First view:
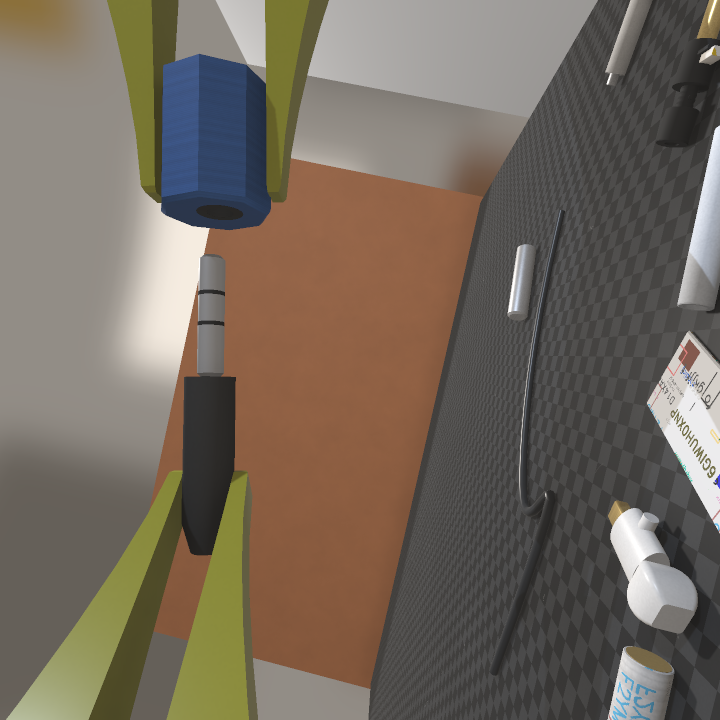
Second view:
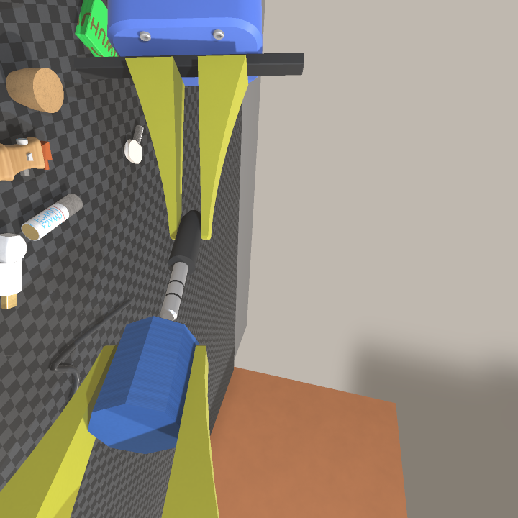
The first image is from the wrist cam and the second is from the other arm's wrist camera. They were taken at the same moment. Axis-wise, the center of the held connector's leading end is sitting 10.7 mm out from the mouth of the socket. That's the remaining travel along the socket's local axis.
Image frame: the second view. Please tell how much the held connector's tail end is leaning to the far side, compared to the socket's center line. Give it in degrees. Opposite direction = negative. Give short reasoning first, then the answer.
Leading end at (168, 317)
50 mm back along its center line: (188, 239)
If it were straight, that would be at (188, 242)
The difference has a component of 2.4 px to the near side
At about 1.67 px/mm, that's 2.4 / 1.67 = 1.4 mm
Its tail end leans asin(1.4 / 50) = 2° that way, so its leading end points to the far side
=> -2
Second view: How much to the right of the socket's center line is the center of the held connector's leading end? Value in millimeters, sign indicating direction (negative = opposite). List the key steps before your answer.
Leading end at (168, 317), socket at (155, 337)
Gap along the axis ≈ 10.7 mm
Pushed straight in, it lands at (162, 339)
Its miss has a component of 6.5 px right
Scale that way ≈ 2.9 px/mm
Offset = 6.5 / 2.9 = 2.2 mm
=> 2.2
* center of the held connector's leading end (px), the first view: (212, 256)
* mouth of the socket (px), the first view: (220, 212)
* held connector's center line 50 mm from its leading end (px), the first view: (209, 460)
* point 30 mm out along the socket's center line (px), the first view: (219, 333)
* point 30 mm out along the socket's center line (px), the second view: (172, 282)
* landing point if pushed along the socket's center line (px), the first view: (212, 214)
